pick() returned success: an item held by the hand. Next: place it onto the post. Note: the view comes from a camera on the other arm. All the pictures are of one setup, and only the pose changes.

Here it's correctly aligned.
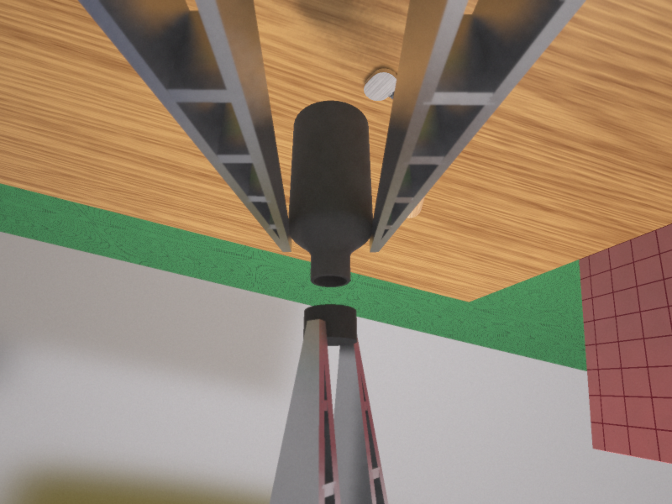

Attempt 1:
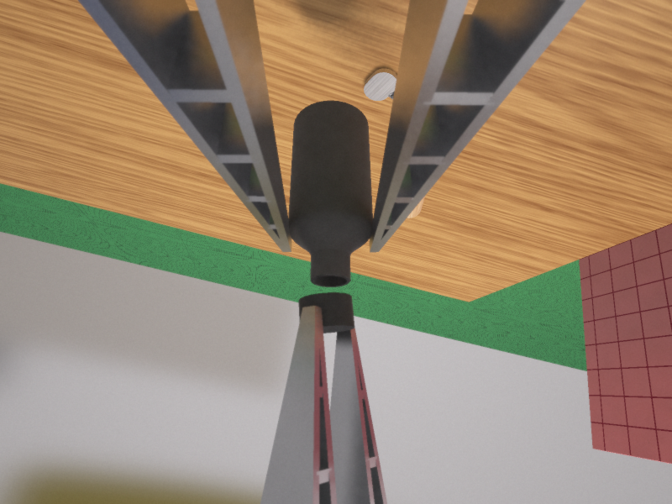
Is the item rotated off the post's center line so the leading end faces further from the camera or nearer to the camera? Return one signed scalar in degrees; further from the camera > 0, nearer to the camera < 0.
-4
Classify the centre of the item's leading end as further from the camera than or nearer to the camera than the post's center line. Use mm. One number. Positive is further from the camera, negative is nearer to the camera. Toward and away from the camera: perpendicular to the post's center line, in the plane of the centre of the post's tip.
-4.1
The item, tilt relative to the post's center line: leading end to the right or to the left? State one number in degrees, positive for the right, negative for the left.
-5

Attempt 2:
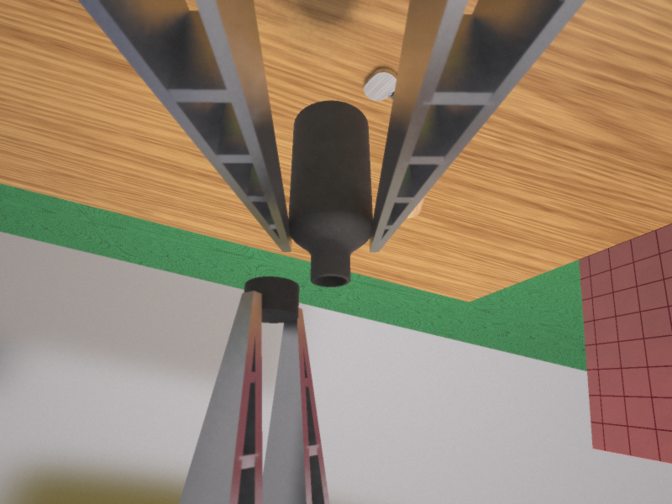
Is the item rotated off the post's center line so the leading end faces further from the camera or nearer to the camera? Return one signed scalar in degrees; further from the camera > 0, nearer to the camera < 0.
2
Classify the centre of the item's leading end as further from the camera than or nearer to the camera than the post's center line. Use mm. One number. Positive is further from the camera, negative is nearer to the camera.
-5.2
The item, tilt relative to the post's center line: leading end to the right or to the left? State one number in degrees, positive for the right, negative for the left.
0

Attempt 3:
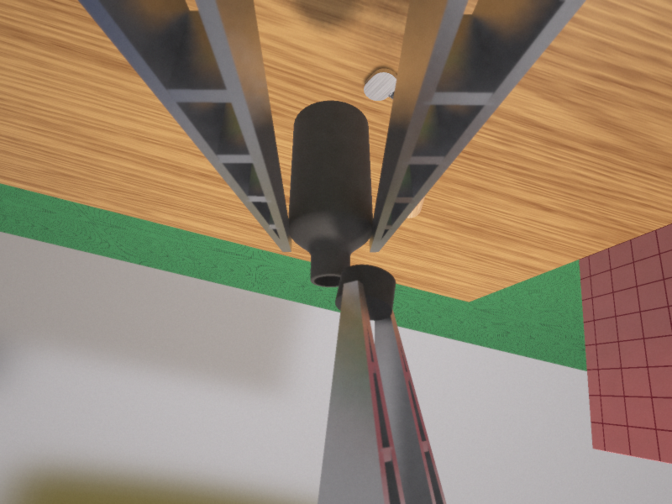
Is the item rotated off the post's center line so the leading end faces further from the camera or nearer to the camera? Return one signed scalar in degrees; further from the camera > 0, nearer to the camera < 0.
11
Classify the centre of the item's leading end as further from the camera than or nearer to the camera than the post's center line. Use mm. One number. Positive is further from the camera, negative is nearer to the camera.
-10.1
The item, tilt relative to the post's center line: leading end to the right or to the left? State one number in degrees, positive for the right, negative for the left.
11

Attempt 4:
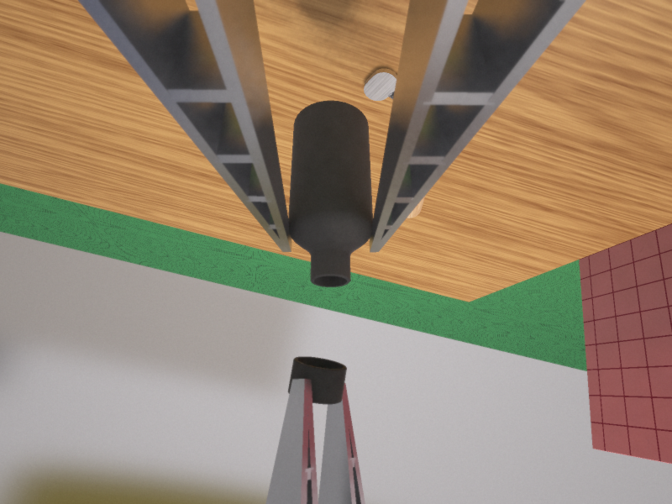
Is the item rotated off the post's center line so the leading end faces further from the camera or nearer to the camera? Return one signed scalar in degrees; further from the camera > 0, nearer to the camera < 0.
-17
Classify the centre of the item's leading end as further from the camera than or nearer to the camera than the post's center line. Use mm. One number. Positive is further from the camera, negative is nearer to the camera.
3.6
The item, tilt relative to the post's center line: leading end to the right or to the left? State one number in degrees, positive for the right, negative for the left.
9

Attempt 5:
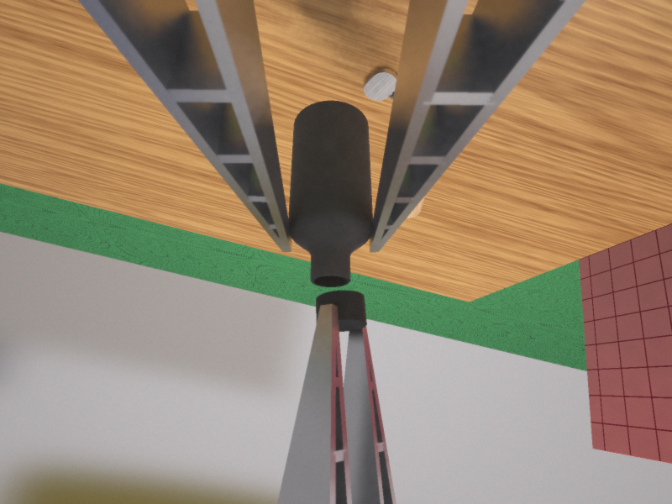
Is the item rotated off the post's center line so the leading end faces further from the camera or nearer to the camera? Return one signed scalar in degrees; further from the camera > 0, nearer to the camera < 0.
2
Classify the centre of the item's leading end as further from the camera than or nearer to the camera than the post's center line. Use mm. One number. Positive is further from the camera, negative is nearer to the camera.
7.7
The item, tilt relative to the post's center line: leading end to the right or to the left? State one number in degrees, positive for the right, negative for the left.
-3
